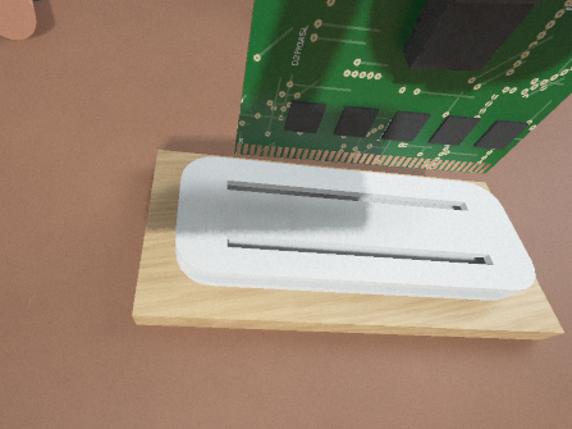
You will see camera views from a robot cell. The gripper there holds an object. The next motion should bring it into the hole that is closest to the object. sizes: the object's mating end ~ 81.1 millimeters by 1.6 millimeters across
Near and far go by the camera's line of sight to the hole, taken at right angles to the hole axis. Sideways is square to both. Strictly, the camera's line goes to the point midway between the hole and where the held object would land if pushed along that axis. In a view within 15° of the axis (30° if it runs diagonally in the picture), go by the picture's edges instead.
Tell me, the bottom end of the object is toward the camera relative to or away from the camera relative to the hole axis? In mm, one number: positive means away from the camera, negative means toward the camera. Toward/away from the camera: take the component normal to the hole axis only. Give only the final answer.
4.0

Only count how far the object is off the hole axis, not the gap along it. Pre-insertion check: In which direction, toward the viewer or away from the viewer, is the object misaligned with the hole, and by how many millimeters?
Away from the viewer, 4.0 mm

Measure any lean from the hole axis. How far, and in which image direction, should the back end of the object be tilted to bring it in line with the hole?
2° to the right

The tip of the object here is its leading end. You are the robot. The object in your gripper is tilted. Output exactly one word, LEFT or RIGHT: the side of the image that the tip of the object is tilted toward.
RIGHT

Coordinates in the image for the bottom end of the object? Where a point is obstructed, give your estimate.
(363, 162)

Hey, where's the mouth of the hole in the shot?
(352, 196)

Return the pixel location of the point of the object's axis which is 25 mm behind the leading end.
(412, 80)

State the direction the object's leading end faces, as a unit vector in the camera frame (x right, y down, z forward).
[-0.10, 0.49, 0.87]

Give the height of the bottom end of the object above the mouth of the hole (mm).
9.7 mm

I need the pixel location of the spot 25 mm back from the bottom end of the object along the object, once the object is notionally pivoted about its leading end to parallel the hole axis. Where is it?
(416, 82)

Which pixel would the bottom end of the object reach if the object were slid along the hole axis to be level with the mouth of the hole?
(349, 185)
